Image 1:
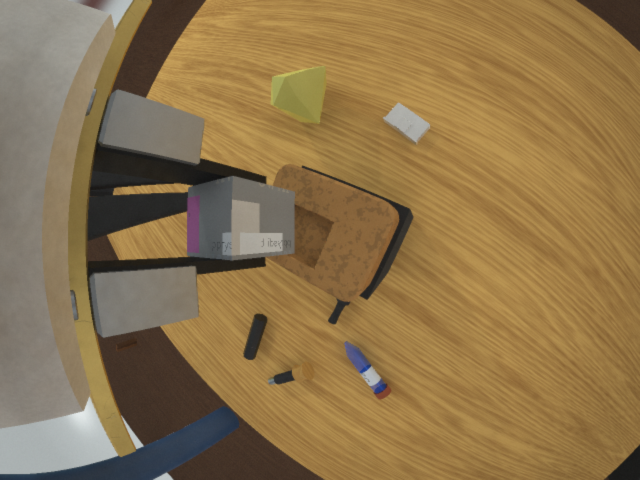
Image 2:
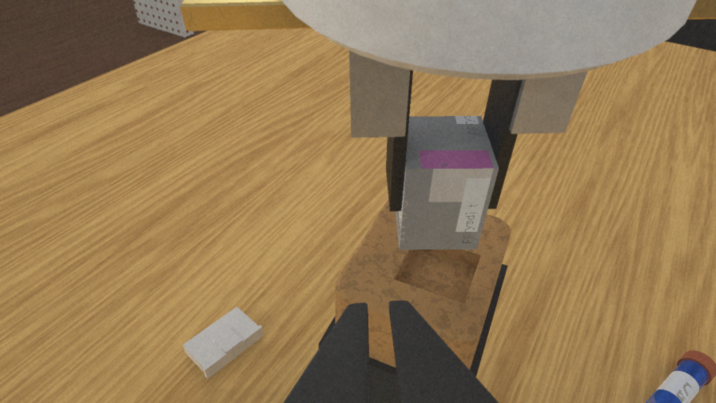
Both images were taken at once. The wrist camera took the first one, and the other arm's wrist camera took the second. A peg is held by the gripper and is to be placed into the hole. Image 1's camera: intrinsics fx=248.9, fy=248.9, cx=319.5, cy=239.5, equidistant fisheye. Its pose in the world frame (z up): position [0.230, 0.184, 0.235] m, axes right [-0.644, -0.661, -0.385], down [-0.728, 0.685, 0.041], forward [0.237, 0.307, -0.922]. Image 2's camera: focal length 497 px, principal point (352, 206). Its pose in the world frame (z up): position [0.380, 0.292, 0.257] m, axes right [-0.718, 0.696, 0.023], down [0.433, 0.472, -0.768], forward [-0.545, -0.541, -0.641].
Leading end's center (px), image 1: (270, 223)
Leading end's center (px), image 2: (433, 221)
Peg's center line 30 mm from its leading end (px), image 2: (445, 149)
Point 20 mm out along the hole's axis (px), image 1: (280, 236)
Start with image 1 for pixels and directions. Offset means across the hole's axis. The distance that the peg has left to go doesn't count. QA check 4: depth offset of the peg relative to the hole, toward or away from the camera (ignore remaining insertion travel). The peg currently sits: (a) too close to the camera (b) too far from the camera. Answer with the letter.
b
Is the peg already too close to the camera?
No
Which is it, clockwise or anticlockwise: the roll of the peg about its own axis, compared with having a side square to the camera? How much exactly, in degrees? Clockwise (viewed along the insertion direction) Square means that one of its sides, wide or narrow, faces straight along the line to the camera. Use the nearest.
Anticlockwise, 4°
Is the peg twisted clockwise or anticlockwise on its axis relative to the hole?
Anticlockwise
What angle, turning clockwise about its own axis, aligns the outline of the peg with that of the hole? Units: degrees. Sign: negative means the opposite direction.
25
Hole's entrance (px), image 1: (301, 235)
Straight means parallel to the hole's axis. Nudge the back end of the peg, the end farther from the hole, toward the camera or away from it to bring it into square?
Toward the camera
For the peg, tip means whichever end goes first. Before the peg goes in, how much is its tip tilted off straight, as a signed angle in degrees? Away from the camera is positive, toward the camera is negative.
-5°
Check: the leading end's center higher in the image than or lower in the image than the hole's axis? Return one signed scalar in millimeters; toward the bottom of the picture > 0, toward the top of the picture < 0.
-5.6
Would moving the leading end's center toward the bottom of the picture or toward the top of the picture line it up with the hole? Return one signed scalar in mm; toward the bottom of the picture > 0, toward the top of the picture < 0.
5.6
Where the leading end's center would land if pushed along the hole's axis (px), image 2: (424, 271)
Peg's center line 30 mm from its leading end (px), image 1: (213, 220)
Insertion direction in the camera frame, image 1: [0.39, -0.04, 0.92]
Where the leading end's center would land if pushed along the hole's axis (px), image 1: (297, 224)
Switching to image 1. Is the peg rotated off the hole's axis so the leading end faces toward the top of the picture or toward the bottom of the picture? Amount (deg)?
Down, 1°
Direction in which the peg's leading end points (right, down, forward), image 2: [0.00, 0.71, 0.70]
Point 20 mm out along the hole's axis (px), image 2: (447, 225)
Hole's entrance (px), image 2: (439, 266)
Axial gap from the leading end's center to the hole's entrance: 24.0 mm
